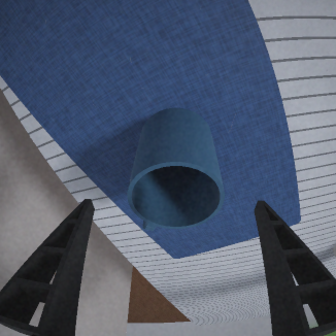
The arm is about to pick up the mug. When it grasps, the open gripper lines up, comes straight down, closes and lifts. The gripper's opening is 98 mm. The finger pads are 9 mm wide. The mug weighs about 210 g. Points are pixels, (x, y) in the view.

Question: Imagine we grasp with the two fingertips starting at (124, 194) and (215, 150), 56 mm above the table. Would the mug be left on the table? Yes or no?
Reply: No
